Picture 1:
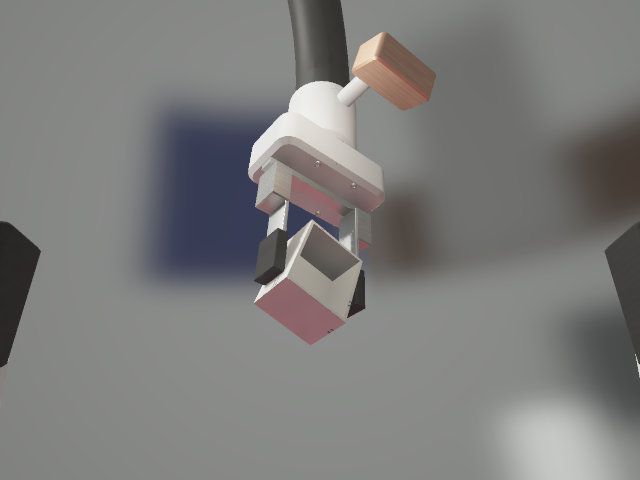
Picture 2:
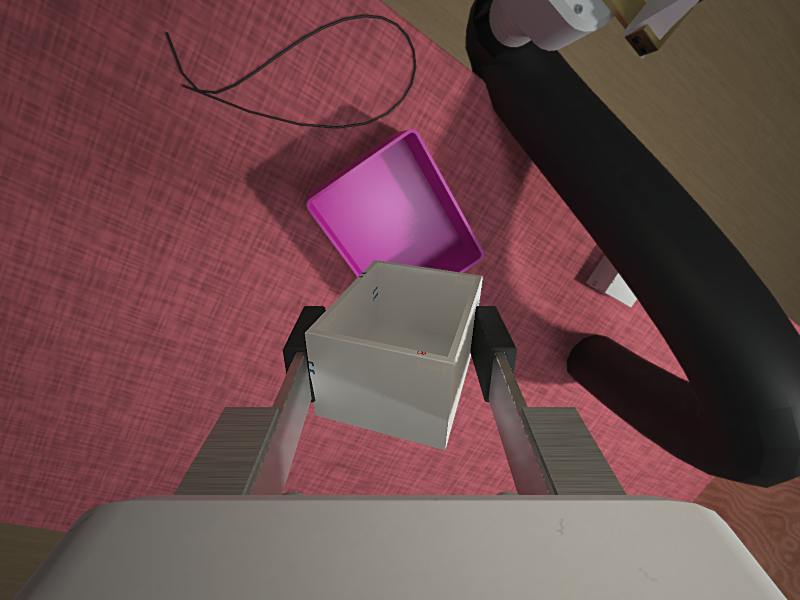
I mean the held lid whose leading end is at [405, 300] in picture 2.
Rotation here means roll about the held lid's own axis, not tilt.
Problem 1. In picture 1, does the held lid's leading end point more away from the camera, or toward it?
Toward
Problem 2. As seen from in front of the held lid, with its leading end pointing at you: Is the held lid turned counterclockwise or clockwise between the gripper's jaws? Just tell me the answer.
Clockwise
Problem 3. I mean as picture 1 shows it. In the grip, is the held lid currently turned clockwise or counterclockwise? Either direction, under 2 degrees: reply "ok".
Clockwise
